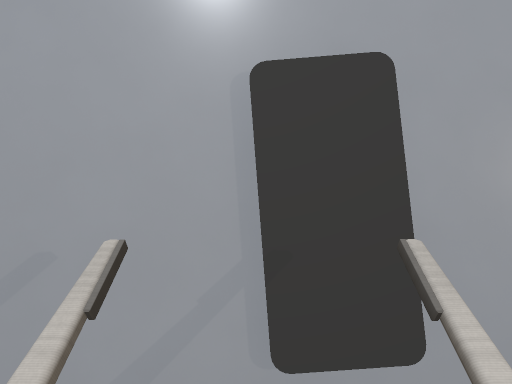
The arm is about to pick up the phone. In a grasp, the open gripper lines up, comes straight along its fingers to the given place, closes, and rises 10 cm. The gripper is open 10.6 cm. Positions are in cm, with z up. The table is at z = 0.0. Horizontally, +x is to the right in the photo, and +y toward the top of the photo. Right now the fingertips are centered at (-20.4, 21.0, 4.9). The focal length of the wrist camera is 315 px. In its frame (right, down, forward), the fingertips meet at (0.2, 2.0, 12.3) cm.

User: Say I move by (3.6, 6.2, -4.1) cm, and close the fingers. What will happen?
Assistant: It's held firmly, and lifts cleanly.

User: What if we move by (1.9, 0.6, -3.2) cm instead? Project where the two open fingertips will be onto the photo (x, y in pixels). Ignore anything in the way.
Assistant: (192, 224) and (408, 224)

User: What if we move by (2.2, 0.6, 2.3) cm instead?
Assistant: (163, 230) and (498, 230)

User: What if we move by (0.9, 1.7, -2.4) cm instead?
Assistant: (168, 201) and (393, 201)

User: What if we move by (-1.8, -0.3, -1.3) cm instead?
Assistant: (99, 247) and (342, 247)
